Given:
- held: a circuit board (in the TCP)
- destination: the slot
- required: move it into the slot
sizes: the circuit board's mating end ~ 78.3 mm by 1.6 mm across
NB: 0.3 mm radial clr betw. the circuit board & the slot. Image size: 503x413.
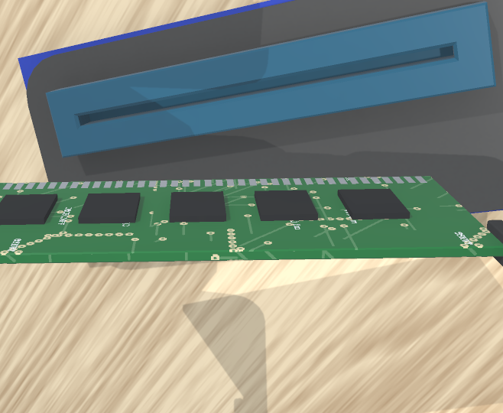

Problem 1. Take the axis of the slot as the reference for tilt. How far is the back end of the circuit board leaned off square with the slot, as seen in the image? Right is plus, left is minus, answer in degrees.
18°
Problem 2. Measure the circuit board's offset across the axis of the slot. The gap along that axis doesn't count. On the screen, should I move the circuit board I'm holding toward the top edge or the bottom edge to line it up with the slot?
top
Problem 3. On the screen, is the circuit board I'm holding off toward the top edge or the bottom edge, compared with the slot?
bottom
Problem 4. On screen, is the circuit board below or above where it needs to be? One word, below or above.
below
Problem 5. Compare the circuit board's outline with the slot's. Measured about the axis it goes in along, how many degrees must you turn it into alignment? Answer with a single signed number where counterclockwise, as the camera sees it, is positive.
+12 degrees
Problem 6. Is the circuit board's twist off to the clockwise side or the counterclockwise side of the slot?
clockwise
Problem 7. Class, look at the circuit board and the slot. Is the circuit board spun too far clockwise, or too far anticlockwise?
clockwise
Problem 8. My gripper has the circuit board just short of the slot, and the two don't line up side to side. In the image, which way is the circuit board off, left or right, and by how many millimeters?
Left, 1 mm
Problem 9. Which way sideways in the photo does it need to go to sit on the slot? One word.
right
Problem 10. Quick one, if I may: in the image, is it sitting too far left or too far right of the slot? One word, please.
left
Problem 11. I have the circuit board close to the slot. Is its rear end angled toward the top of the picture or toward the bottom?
Bottom
